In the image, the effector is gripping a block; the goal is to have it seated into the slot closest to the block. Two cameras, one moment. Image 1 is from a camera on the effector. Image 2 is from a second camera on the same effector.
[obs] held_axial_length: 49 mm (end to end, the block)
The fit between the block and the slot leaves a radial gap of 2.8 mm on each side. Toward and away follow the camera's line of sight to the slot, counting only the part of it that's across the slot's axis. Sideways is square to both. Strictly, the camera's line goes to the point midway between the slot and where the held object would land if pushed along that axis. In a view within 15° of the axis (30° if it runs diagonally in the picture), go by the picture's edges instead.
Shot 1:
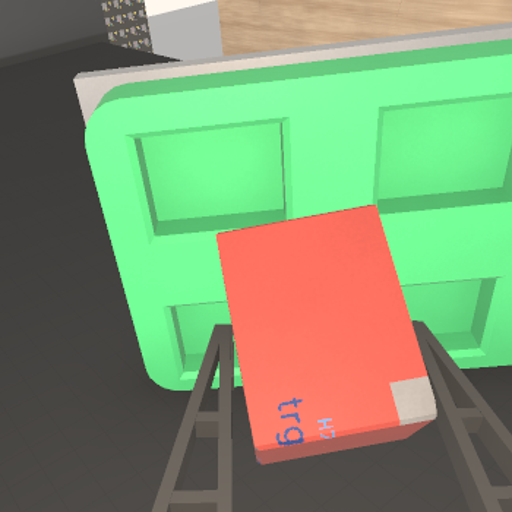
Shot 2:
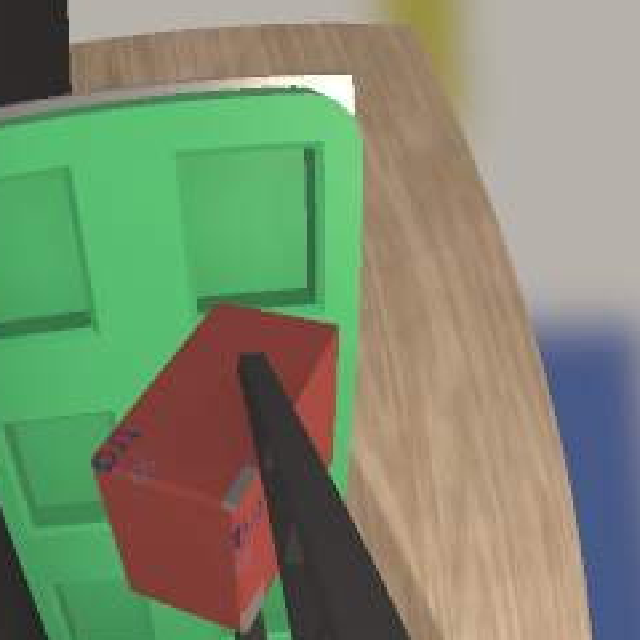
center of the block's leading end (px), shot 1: [292, 244]
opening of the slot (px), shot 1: [214, 186]
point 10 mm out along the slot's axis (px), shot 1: [213, 201]
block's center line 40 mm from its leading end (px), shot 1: [330, 404]
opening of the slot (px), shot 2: [255, 236]
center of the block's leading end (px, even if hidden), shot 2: [280, 382]
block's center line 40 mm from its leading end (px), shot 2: [196, 519]
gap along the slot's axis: 35.8 mm
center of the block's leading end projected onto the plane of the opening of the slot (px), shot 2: [254, 308]
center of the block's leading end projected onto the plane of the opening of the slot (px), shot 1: [281, 183]
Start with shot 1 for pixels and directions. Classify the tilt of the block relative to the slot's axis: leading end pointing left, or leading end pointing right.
left
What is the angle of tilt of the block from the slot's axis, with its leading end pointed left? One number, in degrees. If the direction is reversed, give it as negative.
7
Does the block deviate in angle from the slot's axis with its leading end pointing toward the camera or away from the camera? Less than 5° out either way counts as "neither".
toward
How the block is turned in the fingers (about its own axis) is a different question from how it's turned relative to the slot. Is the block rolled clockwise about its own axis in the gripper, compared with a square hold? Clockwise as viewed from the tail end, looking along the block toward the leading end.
no
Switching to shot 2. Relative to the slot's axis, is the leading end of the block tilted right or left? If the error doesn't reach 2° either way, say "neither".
right
